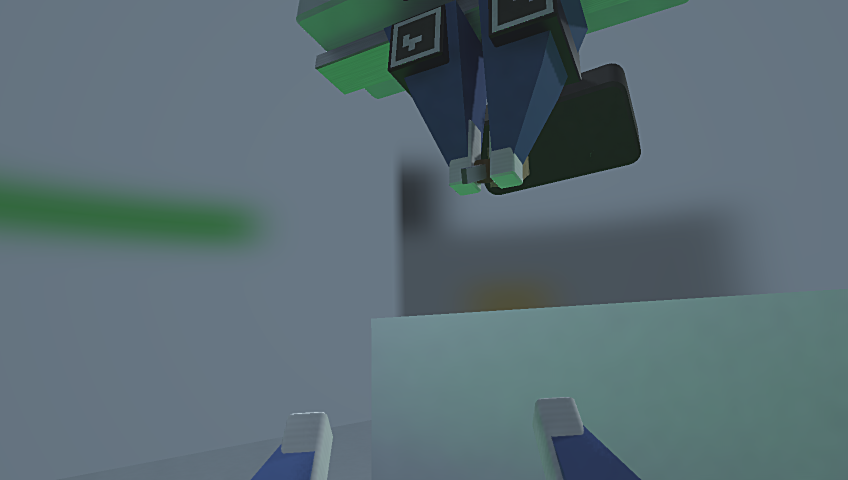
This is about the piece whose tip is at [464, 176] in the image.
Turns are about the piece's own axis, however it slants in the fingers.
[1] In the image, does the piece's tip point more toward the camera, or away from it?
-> toward
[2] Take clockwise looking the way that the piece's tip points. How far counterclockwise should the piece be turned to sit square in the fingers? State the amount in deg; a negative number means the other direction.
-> -6.2
